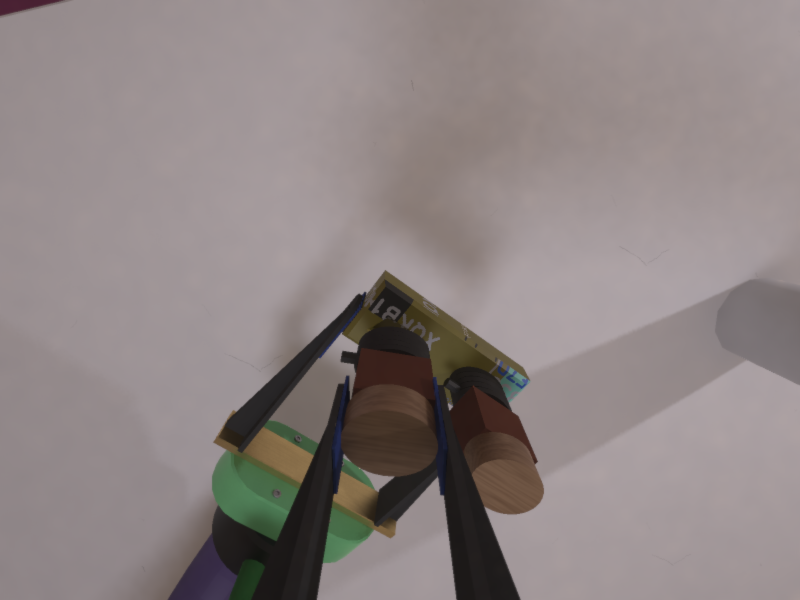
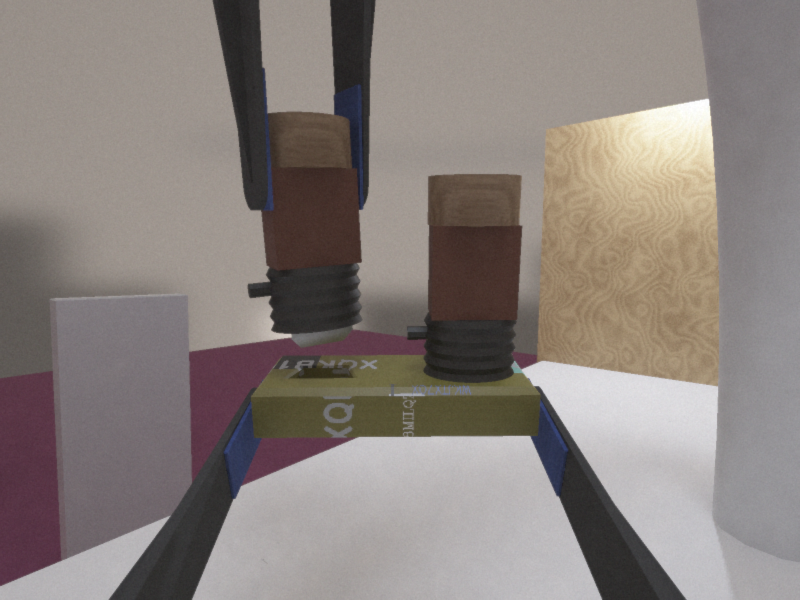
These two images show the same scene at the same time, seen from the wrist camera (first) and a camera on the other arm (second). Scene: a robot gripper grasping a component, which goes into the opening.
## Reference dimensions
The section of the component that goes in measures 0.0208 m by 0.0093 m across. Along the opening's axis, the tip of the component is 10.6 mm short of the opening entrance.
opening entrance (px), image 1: (395, 334)
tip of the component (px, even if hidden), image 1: (394, 343)
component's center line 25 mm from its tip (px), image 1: (392, 370)
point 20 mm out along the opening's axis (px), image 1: (395, 354)
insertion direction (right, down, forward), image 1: [-0.01, -0.36, 0.93]
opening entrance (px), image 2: (323, 371)
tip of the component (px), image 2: (319, 341)
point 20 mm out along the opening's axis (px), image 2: (320, 315)
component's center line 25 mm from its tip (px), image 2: (314, 268)
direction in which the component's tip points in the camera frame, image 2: [0.04, 0.98, 0.19]
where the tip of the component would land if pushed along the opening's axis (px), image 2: (320, 371)
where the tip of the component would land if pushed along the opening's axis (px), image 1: (394, 333)

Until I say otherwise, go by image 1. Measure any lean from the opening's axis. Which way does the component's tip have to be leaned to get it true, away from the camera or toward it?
Toward

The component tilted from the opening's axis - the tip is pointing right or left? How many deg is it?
1 degree right

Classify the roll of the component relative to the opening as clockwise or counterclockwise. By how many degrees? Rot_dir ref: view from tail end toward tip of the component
27 degrees counterclockwise

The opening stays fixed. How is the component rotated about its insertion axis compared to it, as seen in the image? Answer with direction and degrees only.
counterclockwise 27 degrees

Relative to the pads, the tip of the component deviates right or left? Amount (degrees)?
1 degree right

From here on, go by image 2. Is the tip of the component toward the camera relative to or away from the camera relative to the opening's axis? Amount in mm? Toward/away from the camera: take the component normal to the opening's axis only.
0.3 mm away
